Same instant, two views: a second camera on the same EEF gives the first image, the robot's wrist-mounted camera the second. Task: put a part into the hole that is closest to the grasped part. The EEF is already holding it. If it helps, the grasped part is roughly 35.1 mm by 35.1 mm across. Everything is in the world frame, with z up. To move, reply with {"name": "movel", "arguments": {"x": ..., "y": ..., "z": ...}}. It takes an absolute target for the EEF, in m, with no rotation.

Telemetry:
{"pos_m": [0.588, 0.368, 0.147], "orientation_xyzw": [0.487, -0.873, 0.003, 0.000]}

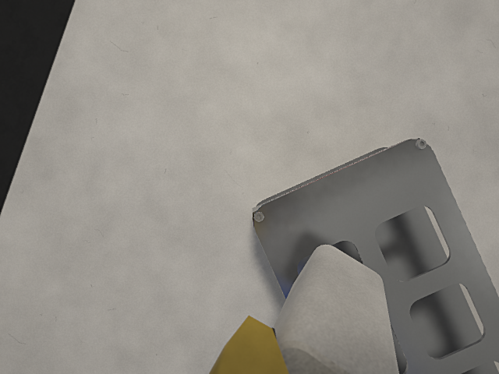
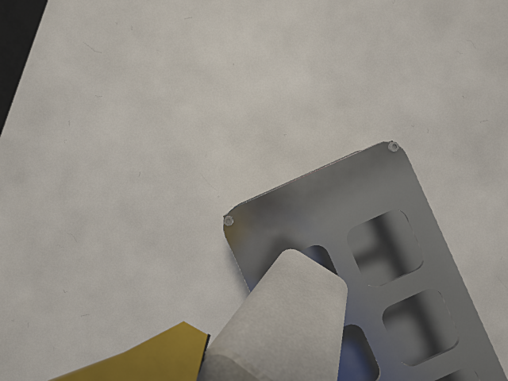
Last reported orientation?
[0.487, -0.873, 0.003, 0.000]

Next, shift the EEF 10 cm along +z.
{"name": "movel", "arguments": {"x": 0.588, "y": 0.368, "z": 0.247}}
